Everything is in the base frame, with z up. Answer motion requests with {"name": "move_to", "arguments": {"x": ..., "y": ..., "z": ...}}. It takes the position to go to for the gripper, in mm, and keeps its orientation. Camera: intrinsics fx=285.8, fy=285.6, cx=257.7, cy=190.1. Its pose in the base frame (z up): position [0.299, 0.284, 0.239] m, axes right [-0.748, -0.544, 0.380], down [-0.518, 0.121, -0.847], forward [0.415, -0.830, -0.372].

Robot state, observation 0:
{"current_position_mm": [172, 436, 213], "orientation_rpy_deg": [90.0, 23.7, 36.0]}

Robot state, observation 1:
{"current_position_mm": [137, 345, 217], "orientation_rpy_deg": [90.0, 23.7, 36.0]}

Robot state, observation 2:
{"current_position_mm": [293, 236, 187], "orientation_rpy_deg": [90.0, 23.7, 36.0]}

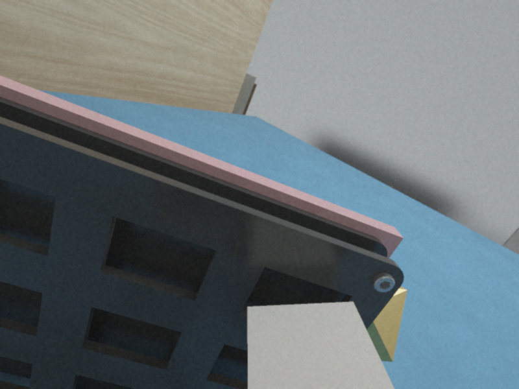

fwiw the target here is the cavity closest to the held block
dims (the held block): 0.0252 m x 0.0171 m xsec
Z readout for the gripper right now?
187
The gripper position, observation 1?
[137, 345, 217]
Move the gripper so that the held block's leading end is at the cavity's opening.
{"name": "move_to", "arguments": {"x": 297, "y": 230, "z": 187}}
